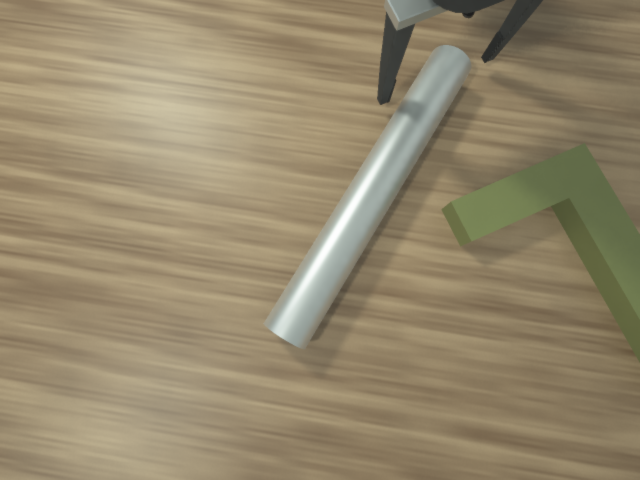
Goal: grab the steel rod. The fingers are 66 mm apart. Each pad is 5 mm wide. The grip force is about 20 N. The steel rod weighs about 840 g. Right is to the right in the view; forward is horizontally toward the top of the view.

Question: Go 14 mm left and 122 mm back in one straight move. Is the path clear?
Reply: No.
